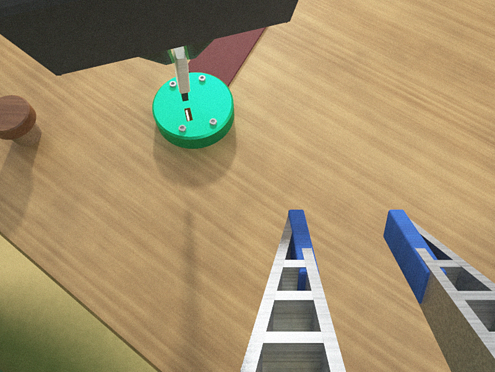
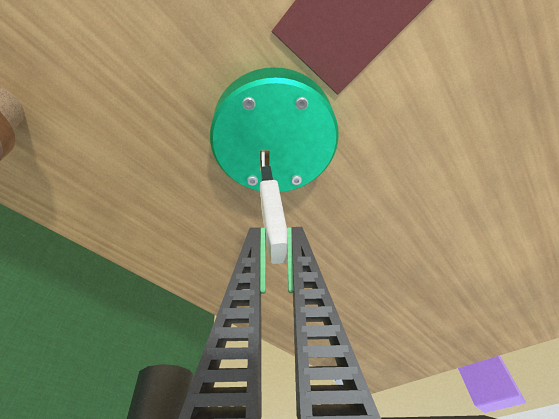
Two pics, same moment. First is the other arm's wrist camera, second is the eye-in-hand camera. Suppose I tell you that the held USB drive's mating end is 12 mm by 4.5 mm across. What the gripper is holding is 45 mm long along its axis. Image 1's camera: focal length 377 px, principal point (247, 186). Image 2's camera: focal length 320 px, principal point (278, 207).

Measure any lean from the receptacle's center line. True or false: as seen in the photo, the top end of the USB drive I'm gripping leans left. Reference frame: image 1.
False

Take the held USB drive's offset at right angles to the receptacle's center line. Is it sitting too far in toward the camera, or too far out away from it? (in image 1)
Too far out away from it

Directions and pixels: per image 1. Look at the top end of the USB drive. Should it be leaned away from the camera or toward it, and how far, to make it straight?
Away from the camera, 4 degrees

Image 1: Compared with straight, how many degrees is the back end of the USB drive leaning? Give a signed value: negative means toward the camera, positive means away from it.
-4°

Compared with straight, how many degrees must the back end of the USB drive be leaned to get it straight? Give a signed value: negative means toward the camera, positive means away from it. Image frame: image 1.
+4°
